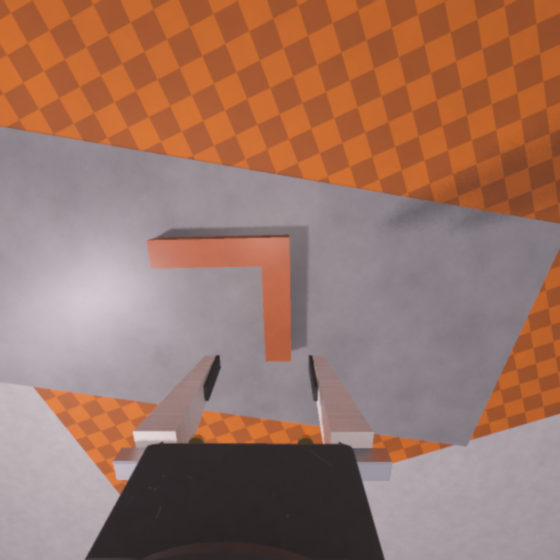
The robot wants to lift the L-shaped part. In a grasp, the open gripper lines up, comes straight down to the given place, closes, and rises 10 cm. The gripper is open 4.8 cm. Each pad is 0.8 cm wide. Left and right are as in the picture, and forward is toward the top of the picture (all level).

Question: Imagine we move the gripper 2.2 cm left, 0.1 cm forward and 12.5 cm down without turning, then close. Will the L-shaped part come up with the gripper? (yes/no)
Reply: no

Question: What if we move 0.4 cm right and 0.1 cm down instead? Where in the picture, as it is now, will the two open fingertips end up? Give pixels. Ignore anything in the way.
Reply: (228, 360) and (315, 360)

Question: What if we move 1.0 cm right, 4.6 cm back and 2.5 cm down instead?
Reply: (247, 398) and (318, 398)
